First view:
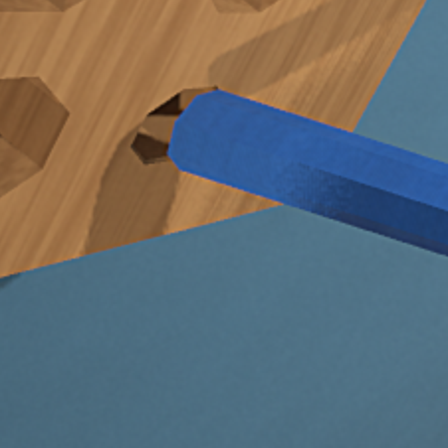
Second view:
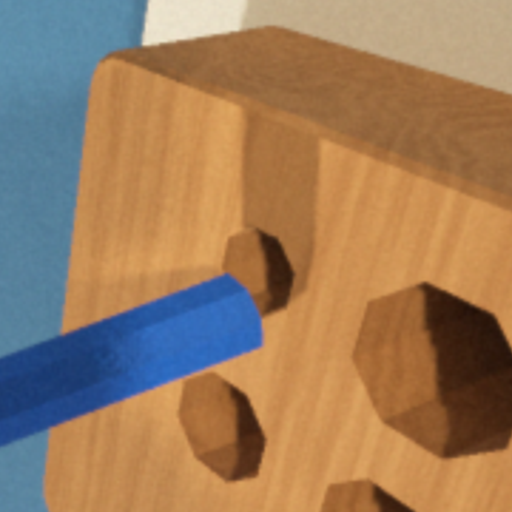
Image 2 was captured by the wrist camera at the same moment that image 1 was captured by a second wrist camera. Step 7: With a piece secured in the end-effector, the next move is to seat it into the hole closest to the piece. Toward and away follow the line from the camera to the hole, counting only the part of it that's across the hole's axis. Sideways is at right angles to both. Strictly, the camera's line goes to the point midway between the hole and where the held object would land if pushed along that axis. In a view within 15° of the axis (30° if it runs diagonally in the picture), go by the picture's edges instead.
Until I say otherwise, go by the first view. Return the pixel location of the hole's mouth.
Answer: [181, 125]
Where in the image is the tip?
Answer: [199, 129]
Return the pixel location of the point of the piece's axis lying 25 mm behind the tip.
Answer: [396, 193]
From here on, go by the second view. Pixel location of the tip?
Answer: [238, 312]
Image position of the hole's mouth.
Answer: [254, 271]
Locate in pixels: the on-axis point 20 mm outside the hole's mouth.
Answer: [130, 308]
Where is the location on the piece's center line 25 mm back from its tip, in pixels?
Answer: [51, 383]
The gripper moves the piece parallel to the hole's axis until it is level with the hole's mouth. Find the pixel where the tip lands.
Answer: [266, 303]
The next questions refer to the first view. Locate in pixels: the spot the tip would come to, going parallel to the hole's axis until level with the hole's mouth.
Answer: [171, 106]
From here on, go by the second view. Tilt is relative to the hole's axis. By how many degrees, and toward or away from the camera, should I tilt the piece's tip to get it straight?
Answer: 19 degrees, away from the camera.
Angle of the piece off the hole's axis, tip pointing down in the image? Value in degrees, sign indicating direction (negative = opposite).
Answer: -3
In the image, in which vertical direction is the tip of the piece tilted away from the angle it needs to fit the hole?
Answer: Up
